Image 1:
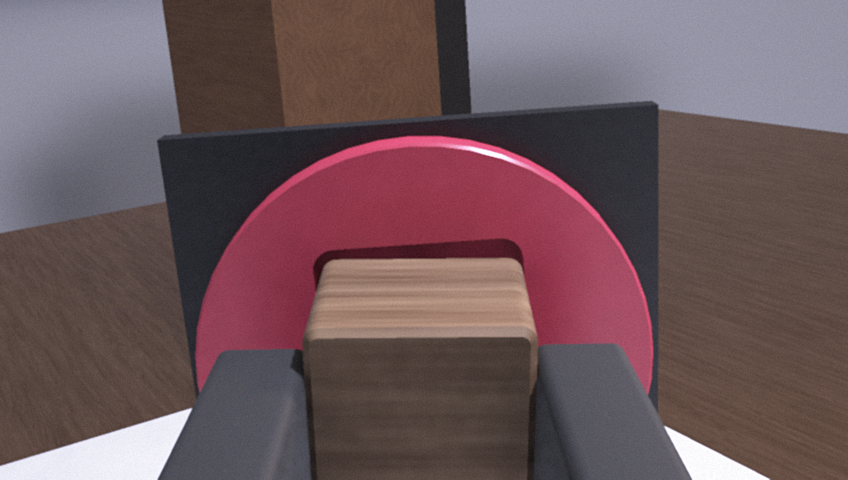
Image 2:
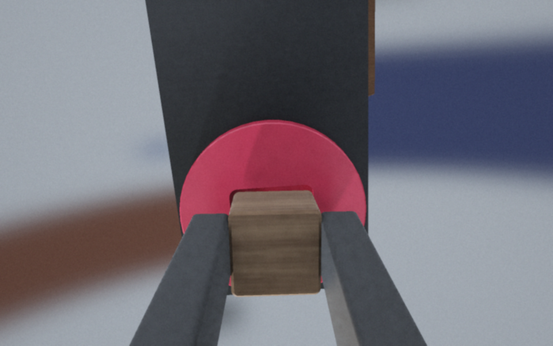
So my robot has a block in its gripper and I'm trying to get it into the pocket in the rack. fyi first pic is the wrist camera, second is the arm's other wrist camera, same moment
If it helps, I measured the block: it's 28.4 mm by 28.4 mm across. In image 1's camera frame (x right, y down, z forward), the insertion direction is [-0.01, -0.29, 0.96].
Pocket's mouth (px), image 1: (423, 342)
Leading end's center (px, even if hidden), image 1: (423, 345)
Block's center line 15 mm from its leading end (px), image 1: (422, 398)
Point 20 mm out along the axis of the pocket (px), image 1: (425, 403)
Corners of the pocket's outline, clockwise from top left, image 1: (310, 251), (522, 236), (530, 428), (331, 441)
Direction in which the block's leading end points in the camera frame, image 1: [0.01, -0.36, 0.93]
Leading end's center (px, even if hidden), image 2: (273, 227)
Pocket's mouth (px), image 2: (273, 226)
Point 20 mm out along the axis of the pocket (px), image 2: (273, 252)
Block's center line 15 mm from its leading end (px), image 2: (274, 244)
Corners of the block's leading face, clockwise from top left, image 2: (236, 193), (309, 192), (309, 260), (239, 262)
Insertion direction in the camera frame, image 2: [-0.01, -0.29, 0.96]
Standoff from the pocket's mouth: 1.4 mm
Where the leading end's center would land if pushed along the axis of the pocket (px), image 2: (273, 226)
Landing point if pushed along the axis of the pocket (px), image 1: (423, 342)

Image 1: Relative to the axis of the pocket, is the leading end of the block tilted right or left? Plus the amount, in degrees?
Right, 1°

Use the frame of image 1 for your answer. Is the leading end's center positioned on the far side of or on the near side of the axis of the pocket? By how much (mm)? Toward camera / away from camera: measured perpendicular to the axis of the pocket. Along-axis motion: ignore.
0.0 mm

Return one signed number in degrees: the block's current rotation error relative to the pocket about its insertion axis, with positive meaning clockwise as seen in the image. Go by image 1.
3

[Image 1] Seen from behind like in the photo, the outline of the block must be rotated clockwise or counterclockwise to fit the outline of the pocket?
counterclockwise

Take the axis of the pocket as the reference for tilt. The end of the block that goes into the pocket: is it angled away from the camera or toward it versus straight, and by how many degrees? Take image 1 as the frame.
Toward the camera, 4°
